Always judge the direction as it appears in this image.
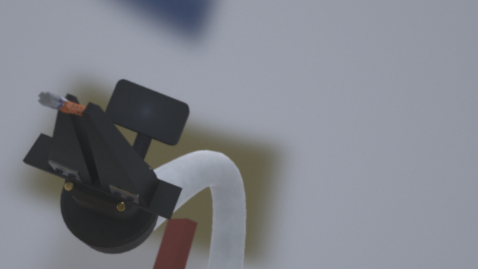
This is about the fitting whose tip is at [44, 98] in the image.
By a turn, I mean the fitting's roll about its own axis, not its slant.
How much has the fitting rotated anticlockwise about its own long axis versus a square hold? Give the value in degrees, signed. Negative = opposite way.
-24
